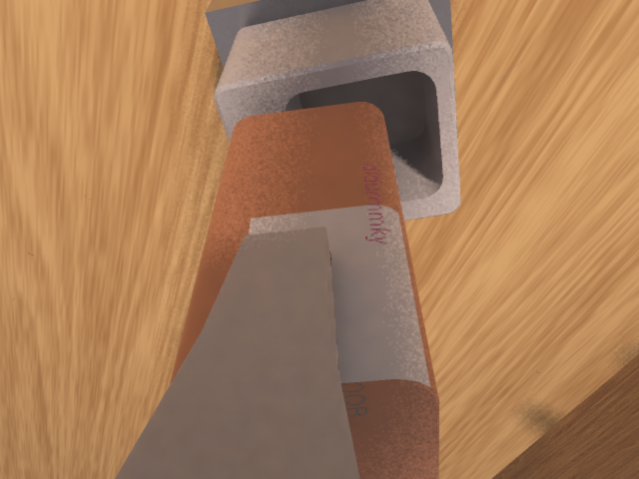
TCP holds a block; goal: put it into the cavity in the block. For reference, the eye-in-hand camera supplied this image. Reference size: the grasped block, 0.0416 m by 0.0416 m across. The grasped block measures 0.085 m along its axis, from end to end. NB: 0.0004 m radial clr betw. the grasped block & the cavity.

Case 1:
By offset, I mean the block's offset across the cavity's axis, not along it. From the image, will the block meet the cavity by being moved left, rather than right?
No

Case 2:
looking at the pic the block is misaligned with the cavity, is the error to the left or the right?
to the left

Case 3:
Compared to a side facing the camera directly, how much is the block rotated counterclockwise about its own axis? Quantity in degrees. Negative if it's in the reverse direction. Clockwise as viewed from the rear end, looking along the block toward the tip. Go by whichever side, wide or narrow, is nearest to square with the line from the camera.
9

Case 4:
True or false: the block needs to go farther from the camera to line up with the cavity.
False

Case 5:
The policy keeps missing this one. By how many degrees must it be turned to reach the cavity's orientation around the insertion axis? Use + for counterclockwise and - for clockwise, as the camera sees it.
4°
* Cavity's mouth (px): [367, 149]
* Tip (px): [315, 174]
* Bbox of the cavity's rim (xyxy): [278, 65, 444, 216]
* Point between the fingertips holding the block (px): [310, 333]
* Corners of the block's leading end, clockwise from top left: [226, 118], [383, 97], [391, 221], [260, 236]
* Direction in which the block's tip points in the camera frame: [0.00, -0.65, 0.76]
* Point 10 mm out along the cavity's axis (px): [369, 167]

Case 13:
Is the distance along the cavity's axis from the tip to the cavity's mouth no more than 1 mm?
No
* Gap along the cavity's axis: 8 mm
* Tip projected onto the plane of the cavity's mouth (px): [315, 159]
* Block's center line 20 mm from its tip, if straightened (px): [314, 216]
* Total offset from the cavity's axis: 16 mm
